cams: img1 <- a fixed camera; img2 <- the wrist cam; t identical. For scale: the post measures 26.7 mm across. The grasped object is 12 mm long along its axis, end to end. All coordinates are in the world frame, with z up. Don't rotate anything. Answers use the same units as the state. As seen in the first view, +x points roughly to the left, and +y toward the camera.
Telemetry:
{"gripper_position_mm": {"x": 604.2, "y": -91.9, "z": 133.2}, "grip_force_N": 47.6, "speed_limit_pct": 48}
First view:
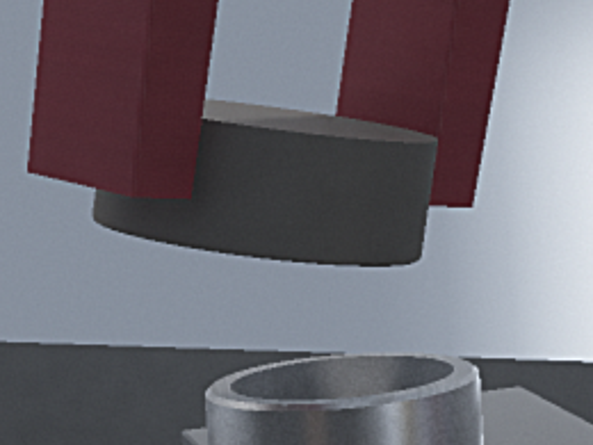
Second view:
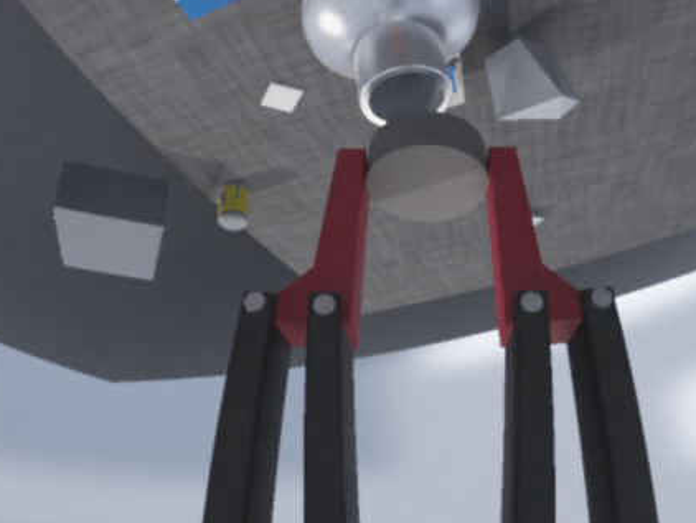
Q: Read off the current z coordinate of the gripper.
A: 133.2 mm
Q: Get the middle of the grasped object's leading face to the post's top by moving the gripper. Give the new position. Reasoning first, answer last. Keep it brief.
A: Now at {"x": 604.2, "y": -91.9, "z": 133.2}
Move by {"x": -7.5, "y": 1.7, "z": -13.9}
x: 604.2 - 7.5 = 596.7
y: -91.9 + 1.7 = -90.2
z: 133.2 - 13.9 = 119.3
Answer: {"x": 596.7, "y": -90.2, "z": 119.3}
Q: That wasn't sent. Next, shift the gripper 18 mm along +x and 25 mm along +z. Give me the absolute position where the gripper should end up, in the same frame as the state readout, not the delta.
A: {"x": 622.2, "y": -91.9, "z": 158.2}
